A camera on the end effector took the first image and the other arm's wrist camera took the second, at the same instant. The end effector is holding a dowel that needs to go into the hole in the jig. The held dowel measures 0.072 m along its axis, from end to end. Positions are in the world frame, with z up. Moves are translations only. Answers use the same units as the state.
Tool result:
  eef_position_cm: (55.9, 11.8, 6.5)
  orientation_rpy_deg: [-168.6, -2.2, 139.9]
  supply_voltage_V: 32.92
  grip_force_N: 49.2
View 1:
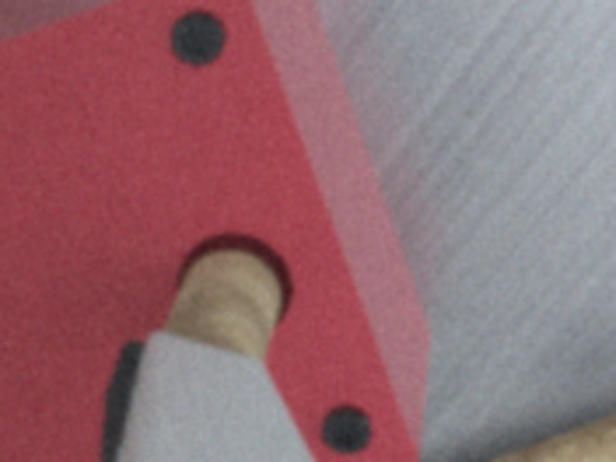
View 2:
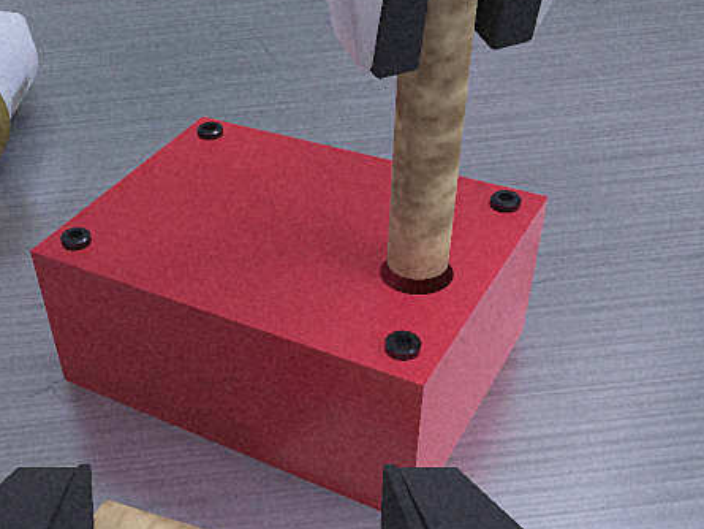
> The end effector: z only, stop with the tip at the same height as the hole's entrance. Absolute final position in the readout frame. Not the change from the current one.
(55.9, 11.8, 6.3)
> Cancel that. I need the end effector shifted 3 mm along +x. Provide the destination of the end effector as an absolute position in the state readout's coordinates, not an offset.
(56.2, 11.8, 6.5)
